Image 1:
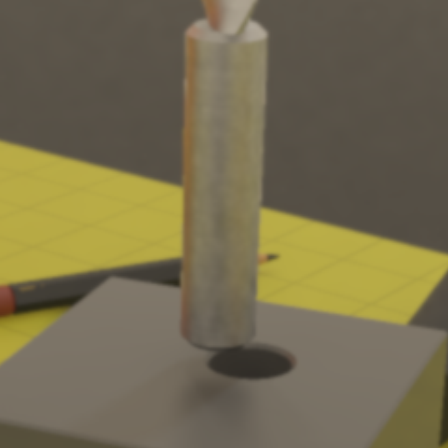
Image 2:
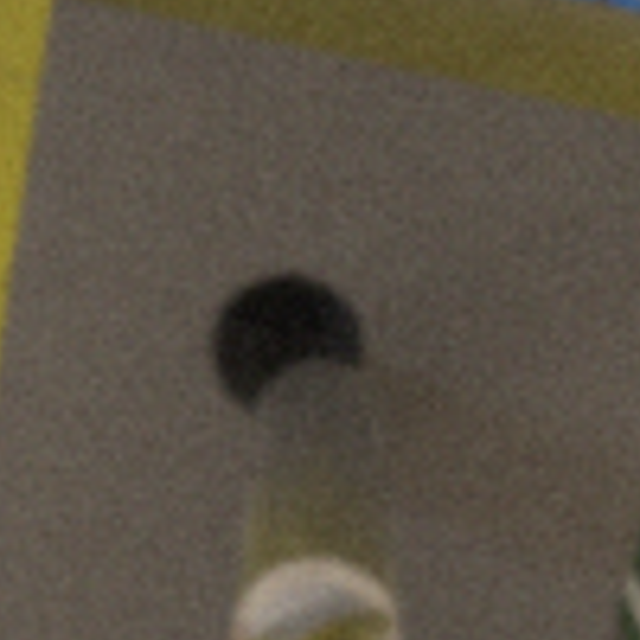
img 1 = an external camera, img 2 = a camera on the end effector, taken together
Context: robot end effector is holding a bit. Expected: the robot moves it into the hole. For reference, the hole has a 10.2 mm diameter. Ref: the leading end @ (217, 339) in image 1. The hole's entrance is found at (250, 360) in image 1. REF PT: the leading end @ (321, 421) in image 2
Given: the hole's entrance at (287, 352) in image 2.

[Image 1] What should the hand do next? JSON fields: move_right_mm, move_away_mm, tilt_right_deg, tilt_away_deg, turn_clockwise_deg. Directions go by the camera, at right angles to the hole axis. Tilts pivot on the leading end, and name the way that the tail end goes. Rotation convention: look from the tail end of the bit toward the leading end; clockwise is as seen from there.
{"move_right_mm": 4.0, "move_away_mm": 1.8, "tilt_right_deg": 0, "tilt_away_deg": 0, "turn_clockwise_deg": 0}
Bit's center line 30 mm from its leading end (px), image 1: (225, 93)
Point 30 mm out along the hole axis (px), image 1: (258, 118)
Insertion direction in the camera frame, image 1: [-0.02, 0.91, 0.41]
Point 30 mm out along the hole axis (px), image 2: (277, 508)
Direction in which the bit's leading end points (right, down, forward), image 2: [0.01, -0.46, 0.89]
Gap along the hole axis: 3.3 mm
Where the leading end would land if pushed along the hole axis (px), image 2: (321, 405)
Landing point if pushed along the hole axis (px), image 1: (217, 365)
